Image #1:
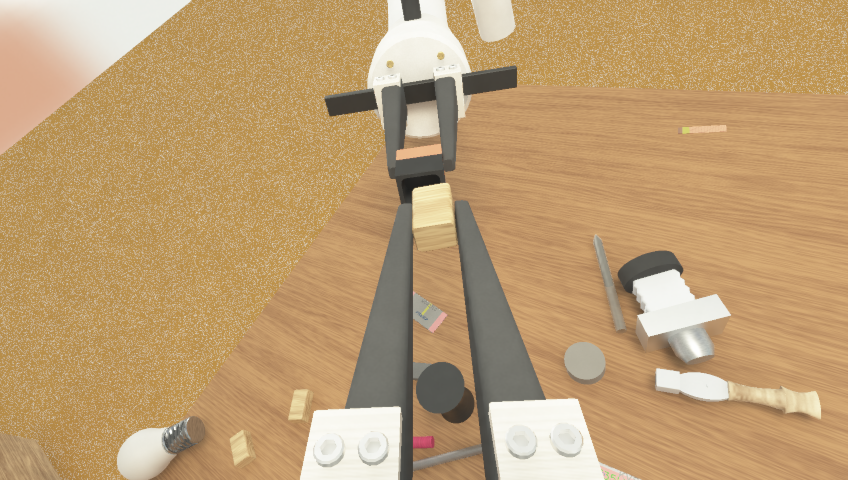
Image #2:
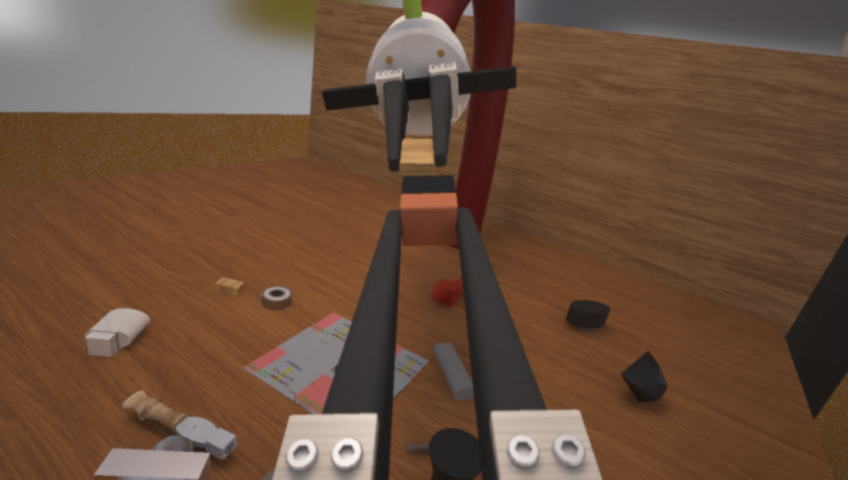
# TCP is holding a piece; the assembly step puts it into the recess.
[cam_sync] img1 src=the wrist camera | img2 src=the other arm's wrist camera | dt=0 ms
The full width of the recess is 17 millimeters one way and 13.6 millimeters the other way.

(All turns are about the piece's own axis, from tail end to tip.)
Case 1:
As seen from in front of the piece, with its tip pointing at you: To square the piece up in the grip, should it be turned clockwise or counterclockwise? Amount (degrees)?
Counterclockwise, 8°
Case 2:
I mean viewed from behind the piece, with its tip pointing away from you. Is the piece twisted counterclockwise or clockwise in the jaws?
Counterclockwise
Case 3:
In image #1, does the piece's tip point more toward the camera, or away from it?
Away
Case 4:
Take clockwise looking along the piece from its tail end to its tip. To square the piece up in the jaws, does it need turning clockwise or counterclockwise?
Clockwise
